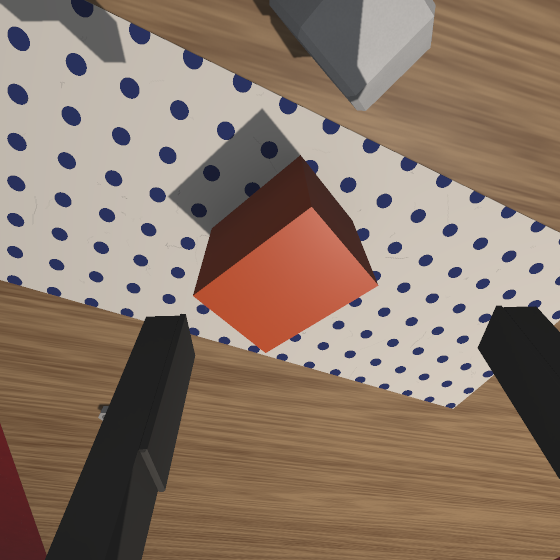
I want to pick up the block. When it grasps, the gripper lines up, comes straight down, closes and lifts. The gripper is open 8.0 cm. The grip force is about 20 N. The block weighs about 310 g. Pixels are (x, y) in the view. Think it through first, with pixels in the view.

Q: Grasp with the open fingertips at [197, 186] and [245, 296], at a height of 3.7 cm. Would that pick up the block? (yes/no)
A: Way in: a finger hits the block at [255, 335].
Answer: no
